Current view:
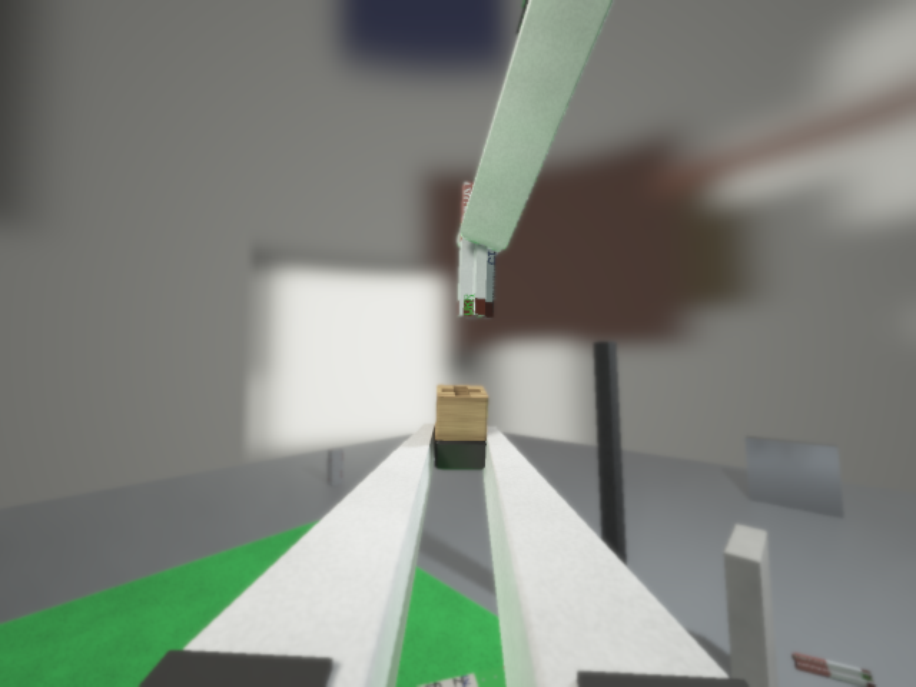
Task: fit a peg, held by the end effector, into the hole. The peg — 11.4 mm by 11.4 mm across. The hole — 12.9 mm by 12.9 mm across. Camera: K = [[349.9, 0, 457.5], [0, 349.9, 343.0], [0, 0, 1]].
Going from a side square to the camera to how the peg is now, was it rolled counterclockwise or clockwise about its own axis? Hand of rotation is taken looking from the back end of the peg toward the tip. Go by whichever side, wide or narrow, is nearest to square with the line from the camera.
counterclockwise
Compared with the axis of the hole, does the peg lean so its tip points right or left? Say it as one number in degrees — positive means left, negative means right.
0
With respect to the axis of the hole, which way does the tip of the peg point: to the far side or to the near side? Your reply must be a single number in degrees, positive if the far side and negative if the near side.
-11
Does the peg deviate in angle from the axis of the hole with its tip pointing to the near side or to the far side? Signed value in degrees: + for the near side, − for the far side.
11
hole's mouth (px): (461, 390)
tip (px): (475, 317)
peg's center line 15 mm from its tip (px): (476, 271)
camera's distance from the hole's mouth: 11.6 cm
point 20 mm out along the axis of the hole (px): (464, 330)
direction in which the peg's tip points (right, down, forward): [-0.04, 1.00, -0.08]
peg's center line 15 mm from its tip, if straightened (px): (477, 270)
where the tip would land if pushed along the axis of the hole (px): (471, 390)
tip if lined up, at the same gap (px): (464, 316)
